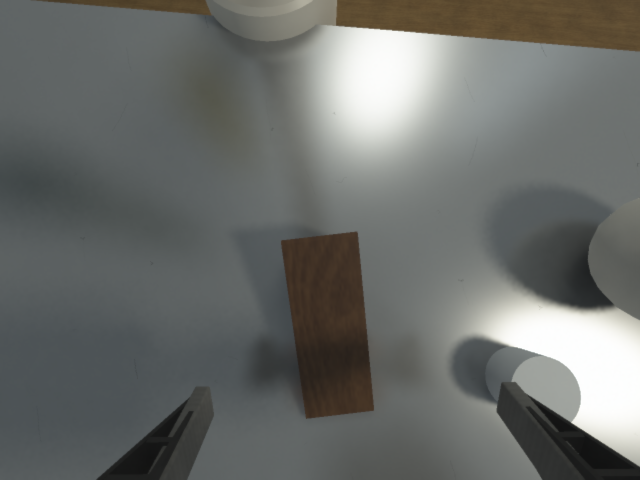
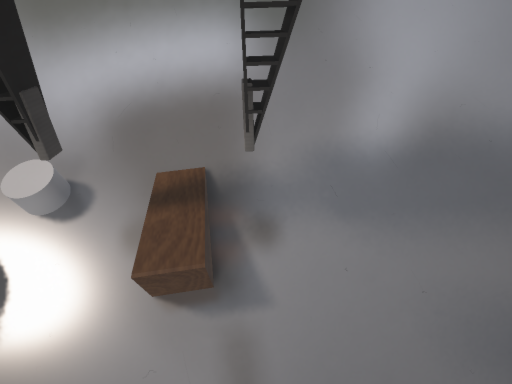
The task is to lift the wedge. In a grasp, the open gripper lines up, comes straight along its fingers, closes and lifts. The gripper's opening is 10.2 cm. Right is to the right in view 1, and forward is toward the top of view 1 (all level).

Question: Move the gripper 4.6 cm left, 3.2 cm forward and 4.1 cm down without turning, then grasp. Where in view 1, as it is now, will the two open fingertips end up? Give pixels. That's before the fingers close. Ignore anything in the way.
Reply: (159, 303) and (354, 299)

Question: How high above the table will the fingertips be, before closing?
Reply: 1.0 cm

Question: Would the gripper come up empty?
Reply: Yes

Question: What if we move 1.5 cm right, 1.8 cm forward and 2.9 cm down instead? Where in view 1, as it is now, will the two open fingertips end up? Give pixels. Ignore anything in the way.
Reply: (269, 336) and (488, 332)
